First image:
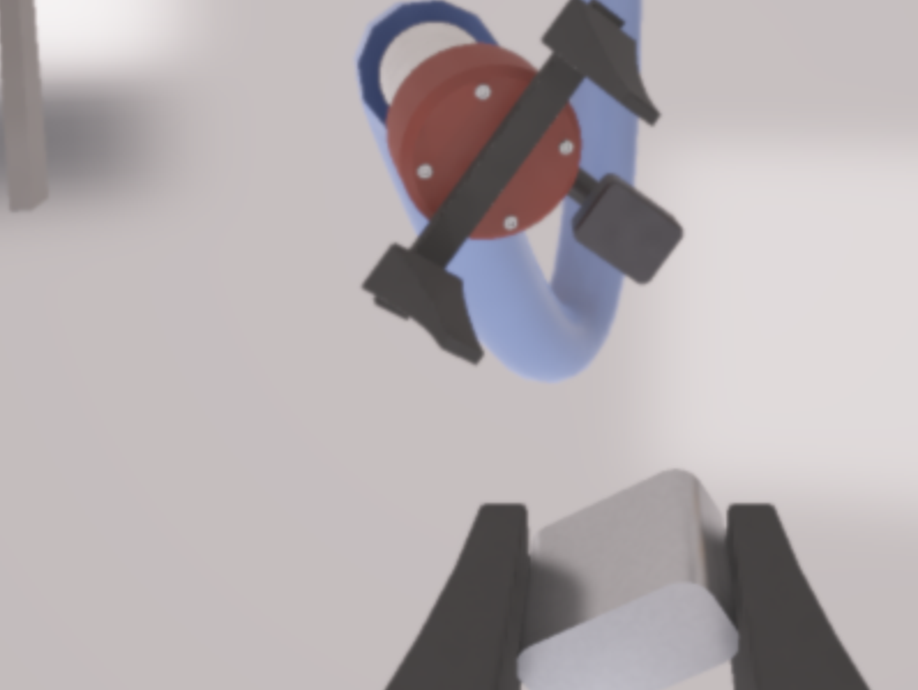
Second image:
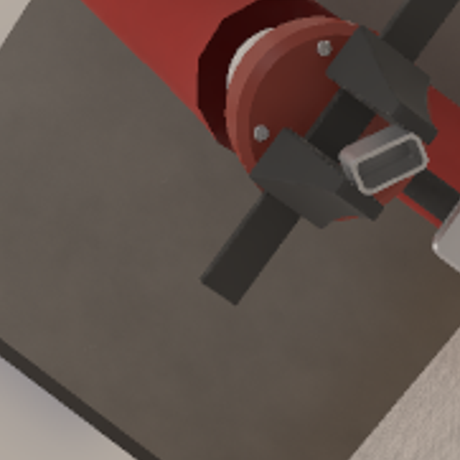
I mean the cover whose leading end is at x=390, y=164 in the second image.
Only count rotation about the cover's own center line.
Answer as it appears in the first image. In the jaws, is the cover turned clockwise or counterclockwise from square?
counterclockwise
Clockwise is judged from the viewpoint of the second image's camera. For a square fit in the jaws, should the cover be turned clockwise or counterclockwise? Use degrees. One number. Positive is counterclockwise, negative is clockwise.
+29.7
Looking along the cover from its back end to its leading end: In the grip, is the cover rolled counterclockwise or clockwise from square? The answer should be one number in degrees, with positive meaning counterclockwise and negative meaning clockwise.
+29.7
